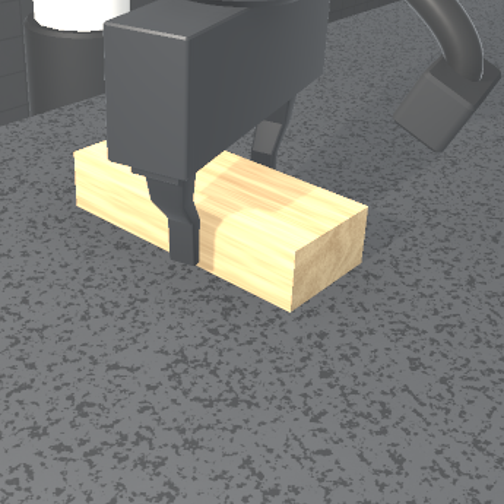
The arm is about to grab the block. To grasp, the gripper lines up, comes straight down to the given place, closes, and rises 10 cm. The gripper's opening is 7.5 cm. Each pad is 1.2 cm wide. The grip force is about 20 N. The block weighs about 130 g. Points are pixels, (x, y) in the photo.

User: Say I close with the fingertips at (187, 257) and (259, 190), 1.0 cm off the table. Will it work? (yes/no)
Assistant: yes
